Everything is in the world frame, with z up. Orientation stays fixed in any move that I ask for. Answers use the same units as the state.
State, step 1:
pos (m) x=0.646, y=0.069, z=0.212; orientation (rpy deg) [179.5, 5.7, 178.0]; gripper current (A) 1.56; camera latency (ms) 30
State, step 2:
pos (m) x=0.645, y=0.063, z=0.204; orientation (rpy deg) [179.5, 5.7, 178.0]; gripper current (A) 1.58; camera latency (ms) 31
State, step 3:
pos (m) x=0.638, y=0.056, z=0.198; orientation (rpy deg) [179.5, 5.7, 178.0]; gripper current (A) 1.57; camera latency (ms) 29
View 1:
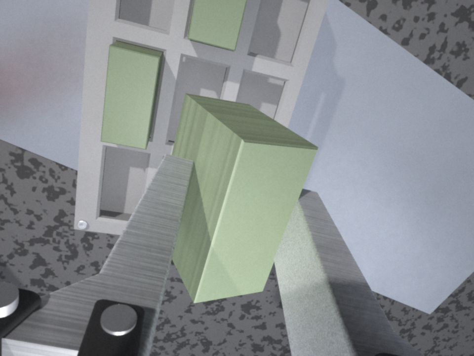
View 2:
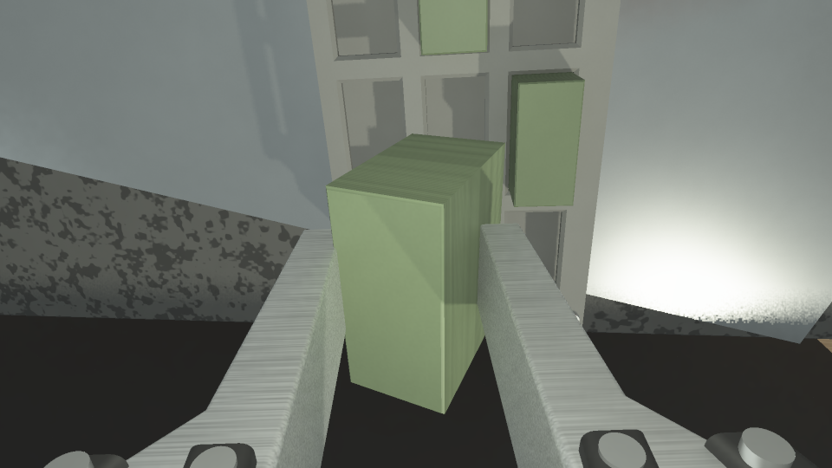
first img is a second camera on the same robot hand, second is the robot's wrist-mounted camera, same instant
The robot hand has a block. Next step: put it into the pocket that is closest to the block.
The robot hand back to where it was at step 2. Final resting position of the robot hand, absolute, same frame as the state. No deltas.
x=0.645, y=0.063, z=0.204
